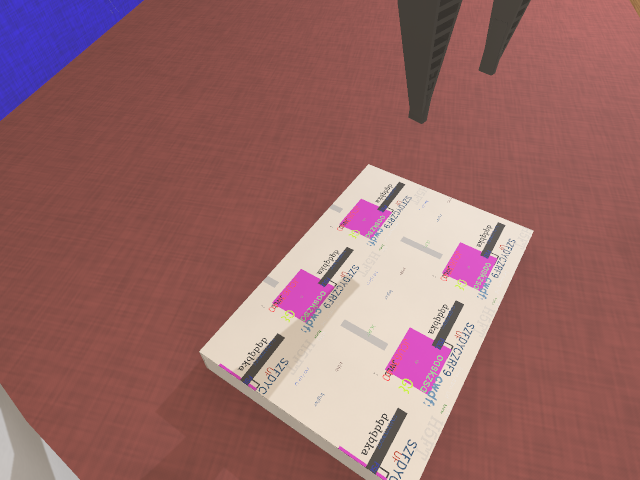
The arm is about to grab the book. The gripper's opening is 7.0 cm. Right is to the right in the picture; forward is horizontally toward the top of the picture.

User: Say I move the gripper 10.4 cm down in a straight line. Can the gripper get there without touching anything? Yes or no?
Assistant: No
